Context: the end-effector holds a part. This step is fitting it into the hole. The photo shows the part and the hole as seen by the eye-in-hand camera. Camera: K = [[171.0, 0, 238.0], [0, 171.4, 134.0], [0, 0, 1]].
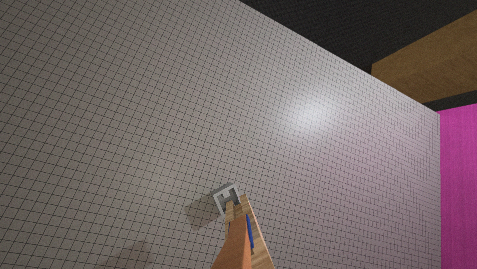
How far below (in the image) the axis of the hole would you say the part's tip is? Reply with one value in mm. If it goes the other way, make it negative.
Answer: 0
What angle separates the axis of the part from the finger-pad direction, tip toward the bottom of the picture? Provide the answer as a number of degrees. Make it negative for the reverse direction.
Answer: 0
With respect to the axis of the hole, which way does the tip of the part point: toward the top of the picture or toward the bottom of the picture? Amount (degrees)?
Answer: 6° up
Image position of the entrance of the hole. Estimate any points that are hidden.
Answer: x=228, y=200
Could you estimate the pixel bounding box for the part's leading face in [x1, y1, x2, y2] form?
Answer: [226, 193, 253, 222]
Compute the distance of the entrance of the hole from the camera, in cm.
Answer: 27.1 cm
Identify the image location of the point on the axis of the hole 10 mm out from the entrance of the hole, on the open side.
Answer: x=230, y=202
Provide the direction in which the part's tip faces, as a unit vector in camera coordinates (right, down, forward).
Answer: [-0.06, 0.05, 1.00]
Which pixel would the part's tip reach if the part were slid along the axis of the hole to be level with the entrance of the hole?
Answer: x=230, y=200
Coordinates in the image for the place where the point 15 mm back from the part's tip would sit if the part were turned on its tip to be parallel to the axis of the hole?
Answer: x=244, y=211
